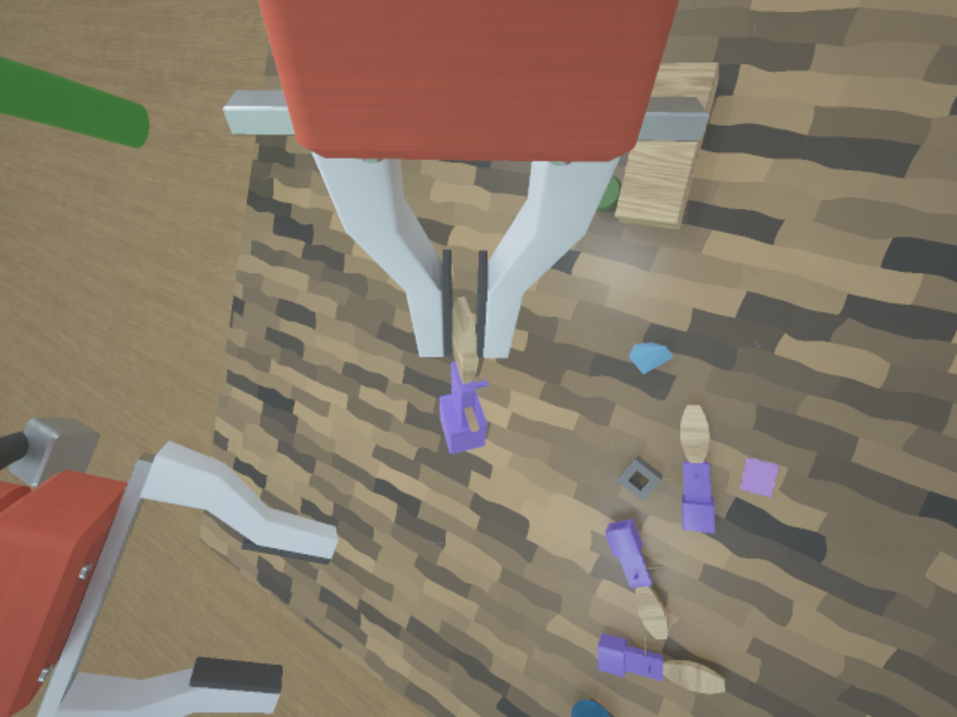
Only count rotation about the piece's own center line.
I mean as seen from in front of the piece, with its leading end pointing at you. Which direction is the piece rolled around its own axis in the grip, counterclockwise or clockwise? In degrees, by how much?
Clockwise, 16 degrees
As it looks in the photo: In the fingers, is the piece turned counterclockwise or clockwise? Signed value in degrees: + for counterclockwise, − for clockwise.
16
